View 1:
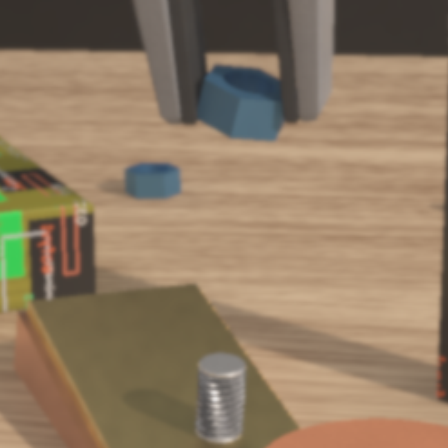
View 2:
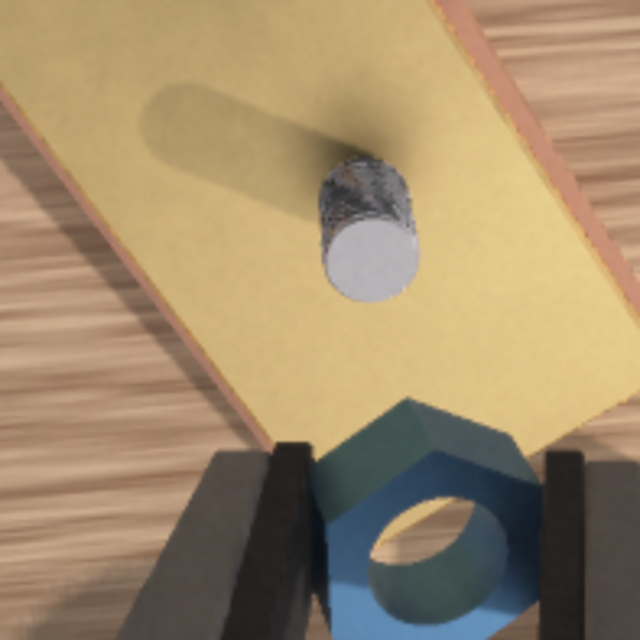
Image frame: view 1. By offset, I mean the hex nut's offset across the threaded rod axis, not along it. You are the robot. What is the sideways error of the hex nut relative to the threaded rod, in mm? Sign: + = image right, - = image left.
+1 mm
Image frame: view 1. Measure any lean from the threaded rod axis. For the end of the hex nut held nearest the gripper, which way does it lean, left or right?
right
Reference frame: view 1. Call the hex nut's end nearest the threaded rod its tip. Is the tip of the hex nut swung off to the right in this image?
No.
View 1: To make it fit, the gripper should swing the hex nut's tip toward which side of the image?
Right
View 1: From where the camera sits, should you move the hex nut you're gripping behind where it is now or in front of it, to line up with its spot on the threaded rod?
In front
